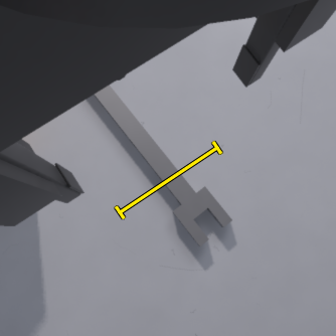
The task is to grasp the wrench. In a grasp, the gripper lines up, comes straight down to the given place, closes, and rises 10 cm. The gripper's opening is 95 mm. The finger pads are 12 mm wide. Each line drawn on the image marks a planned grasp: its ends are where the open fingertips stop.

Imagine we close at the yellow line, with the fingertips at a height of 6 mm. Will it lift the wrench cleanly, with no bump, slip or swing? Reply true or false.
true
